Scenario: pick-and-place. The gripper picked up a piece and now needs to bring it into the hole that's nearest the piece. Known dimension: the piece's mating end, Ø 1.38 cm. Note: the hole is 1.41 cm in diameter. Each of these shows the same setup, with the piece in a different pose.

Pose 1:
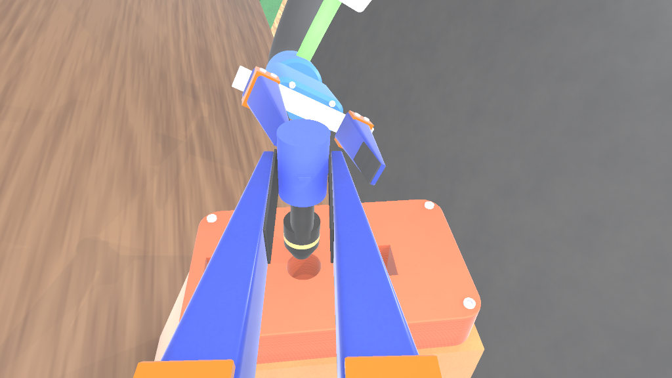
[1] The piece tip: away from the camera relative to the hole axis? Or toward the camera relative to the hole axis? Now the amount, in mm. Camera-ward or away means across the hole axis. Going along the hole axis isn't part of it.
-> 2 mm away
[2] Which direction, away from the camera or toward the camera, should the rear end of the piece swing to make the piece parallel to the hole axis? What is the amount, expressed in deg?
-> 1 degree toward
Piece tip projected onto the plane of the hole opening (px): (302, 262)

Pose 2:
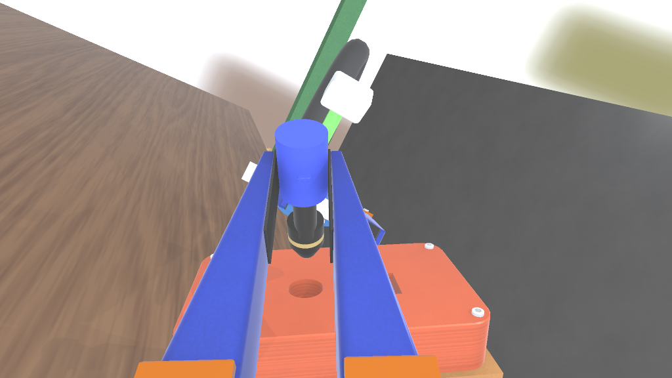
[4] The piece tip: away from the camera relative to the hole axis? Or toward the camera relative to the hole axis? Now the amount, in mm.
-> 5 mm away
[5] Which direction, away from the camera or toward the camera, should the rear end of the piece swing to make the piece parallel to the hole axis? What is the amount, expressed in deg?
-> 22 degrees away
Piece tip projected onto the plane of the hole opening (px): (307, 281)
